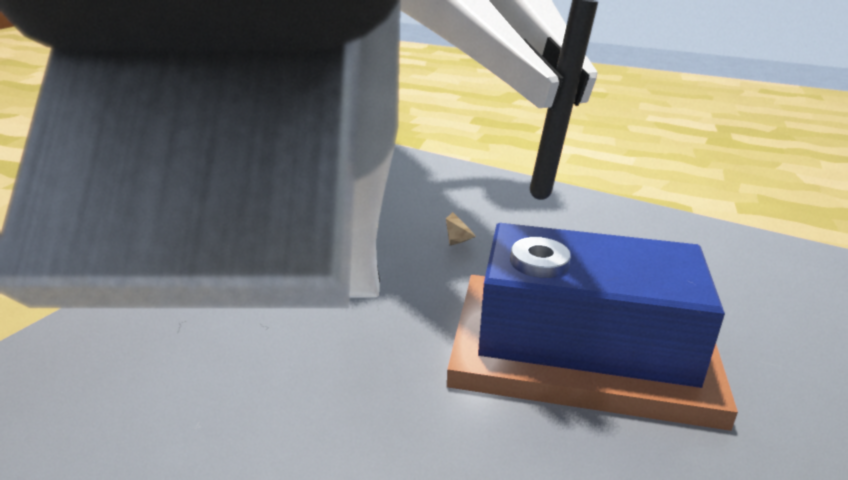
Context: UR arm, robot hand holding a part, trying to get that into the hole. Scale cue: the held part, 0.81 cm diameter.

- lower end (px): (538, 198)
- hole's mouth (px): (541, 251)
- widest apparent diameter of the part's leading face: 10 px
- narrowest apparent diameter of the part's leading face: 4 px
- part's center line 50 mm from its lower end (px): (572, 57)
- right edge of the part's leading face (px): (543, 199)
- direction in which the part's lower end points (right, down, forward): [-0.13, 0.88, 0.45]
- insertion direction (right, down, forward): [-0.02, 0.87, 0.49]
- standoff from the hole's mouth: 23.0 mm
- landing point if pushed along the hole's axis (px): (531, 254)
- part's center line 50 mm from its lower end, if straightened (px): (555, 57)
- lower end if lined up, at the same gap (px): (548, 196)

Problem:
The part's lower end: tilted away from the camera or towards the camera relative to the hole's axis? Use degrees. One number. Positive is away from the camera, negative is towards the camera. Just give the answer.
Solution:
-4

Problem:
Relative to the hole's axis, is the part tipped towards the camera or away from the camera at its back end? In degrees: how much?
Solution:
away, 4°

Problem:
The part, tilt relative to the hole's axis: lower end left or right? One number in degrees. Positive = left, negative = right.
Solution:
+6

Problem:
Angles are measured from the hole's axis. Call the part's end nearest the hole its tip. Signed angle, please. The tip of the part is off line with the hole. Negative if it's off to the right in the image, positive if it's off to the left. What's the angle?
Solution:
6°

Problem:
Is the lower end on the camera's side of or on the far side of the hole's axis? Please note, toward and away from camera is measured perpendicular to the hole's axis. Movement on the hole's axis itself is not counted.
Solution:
camera's side
